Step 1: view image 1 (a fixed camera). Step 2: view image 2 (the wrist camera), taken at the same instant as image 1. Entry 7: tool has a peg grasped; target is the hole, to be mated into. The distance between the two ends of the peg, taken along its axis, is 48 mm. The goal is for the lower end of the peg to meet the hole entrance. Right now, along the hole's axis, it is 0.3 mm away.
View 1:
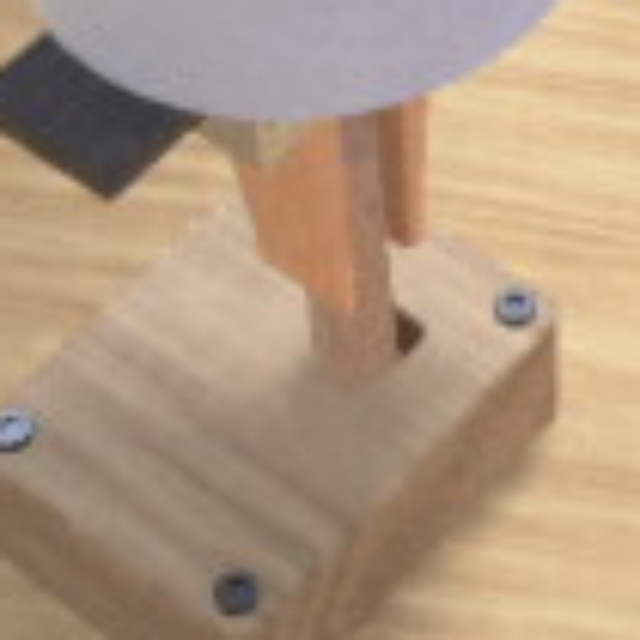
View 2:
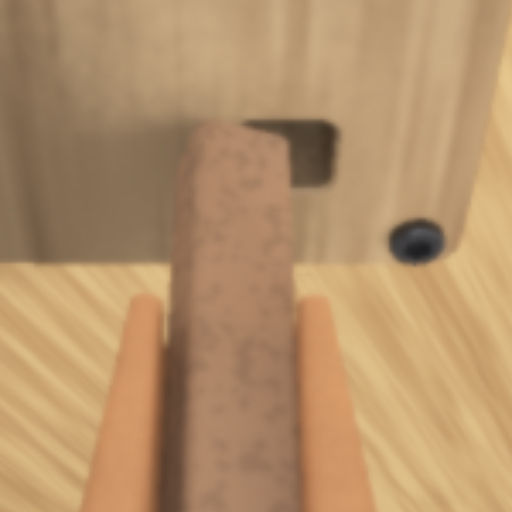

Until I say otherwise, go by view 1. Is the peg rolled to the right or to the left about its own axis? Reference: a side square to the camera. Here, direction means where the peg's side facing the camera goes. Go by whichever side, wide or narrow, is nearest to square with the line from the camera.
right
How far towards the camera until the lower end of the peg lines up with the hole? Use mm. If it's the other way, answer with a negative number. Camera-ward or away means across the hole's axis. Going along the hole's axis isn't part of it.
-4.0
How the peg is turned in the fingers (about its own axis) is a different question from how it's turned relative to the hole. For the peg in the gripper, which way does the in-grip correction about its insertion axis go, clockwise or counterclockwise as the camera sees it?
counterclockwise
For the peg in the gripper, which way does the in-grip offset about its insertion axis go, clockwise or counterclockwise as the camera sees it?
clockwise
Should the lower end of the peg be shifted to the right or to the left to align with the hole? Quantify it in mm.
right, 3.7 mm
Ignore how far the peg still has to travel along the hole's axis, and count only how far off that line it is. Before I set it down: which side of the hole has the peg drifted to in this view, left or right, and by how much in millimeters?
Left, 3.7 millimeters
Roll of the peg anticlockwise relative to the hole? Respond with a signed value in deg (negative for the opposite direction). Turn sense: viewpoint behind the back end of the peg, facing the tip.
-18
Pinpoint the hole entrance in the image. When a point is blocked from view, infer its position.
[380, 334]
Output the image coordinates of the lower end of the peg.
[355, 358]
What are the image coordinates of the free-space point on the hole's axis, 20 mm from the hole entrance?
[376, 247]
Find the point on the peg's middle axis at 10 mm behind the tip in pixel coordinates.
[351, 314]
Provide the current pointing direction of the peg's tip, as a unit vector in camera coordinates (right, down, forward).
[0.03, 0.76, 0.65]
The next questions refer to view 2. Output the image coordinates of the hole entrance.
[285, 158]
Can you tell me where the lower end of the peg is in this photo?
[231, 160]
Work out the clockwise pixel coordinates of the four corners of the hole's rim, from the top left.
[237, 122], [337, 123], [330, 191], [236, 191]
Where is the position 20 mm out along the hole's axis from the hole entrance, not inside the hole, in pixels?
[293, 317]
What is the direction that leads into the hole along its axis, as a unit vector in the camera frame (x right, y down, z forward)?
[-0.01, -0.68, 0.73]
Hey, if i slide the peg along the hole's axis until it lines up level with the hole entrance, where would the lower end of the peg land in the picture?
[231, 158]
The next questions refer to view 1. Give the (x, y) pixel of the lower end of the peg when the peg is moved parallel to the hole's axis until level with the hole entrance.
[355, 359]
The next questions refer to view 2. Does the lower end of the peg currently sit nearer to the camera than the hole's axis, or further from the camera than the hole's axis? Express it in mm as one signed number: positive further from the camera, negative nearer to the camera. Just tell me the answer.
-0.2
